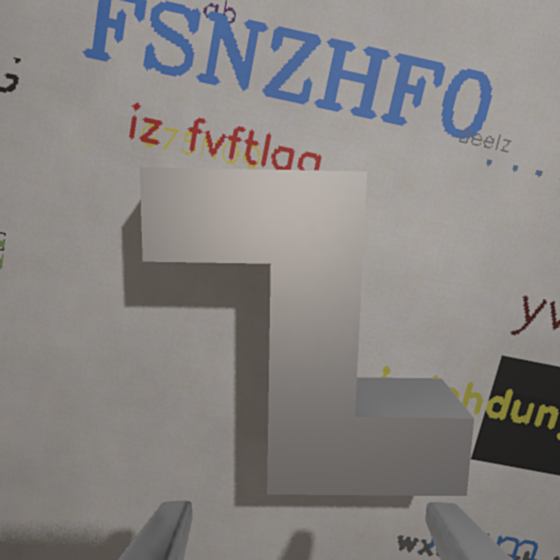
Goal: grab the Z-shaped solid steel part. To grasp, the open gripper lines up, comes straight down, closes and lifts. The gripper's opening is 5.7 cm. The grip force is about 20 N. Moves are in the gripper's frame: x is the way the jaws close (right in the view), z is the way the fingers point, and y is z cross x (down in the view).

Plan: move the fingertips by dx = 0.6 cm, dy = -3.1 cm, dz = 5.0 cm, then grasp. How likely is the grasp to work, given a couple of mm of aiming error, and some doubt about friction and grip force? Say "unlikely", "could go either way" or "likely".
could go either way

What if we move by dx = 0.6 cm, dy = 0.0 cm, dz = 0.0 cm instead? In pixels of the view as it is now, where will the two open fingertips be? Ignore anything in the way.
[216, 511] and [449, 513]

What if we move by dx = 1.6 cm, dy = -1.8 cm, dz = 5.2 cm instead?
[261, 365] and [432, 367]

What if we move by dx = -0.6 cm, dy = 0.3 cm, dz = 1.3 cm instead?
[177, 490] and [390, 491]
